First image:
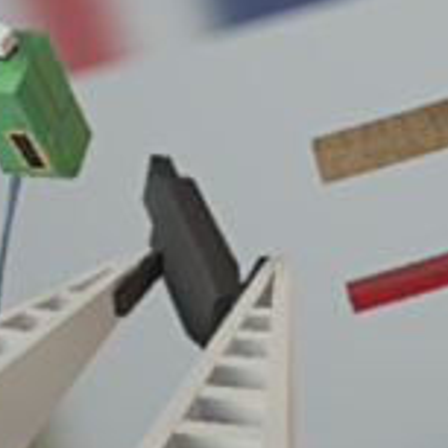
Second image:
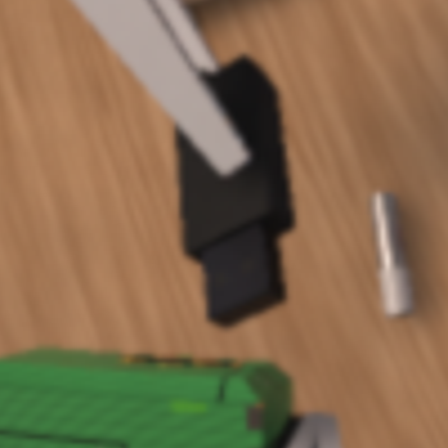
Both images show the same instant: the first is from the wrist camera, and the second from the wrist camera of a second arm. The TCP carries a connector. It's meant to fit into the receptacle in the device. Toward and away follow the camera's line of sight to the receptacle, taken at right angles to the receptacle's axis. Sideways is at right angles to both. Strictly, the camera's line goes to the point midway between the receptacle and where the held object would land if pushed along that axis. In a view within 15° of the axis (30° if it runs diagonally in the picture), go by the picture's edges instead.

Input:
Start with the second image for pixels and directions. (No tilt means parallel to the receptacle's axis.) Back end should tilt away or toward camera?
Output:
toward

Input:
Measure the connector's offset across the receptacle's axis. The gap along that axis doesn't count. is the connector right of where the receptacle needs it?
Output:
yes

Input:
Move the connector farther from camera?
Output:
No

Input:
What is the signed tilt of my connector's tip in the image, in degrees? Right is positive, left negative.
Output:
5°
